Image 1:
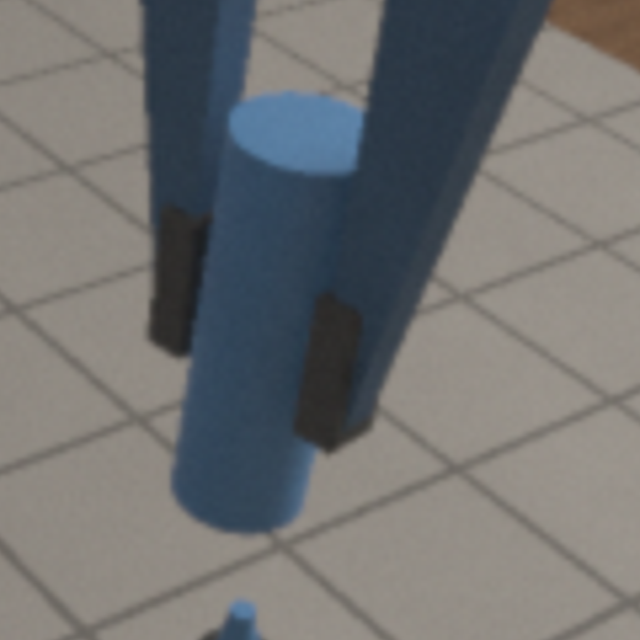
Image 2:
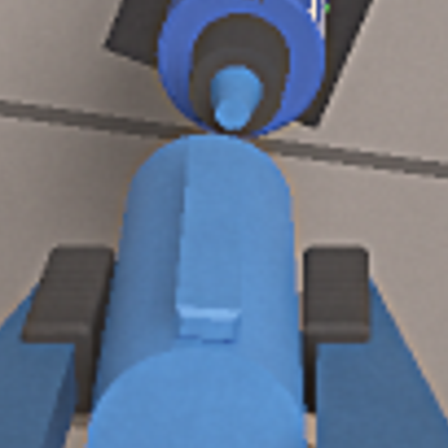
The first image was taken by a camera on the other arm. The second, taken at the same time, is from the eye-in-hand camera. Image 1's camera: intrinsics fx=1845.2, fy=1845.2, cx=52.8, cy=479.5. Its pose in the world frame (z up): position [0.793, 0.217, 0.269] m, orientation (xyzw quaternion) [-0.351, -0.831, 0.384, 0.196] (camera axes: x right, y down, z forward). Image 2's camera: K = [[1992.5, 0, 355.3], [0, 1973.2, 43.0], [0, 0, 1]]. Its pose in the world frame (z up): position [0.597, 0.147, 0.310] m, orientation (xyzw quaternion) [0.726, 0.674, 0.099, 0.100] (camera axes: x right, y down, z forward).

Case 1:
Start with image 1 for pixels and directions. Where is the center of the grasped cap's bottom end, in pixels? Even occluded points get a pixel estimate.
(236, 491)
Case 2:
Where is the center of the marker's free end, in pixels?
(243, 609)
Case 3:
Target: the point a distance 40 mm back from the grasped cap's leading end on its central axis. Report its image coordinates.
(298, 177)
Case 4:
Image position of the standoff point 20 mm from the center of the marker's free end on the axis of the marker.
(265, 475)
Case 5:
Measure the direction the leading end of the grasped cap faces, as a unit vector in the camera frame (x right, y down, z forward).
[-0.08, 0.75, 0.65]
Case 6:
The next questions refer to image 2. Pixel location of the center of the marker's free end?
(232, 114)
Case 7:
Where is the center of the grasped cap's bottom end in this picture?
(209, 210)
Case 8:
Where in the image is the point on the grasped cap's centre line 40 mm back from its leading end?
(198, 414)
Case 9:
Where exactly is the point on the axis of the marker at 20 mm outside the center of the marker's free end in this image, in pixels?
(221, 184)
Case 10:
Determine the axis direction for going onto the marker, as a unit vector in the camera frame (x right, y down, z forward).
[-0.01, -0.28, 0.96]
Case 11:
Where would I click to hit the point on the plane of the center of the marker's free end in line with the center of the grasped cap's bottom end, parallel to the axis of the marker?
(220, 143)
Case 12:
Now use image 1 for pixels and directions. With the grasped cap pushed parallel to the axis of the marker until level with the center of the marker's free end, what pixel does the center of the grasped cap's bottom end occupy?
(217, 615)
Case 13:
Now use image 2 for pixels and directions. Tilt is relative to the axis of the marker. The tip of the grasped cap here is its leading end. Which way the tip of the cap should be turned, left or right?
It should be turned to the right.
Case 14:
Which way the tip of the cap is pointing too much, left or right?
It points too much to the left.
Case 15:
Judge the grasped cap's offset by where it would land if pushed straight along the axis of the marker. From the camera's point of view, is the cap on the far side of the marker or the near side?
The far side
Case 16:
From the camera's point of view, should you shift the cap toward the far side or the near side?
The near side
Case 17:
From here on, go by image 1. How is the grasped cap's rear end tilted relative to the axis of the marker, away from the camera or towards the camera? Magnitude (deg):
Towards, 2 deg
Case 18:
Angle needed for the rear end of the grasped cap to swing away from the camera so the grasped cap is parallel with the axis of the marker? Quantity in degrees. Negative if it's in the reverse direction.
+2
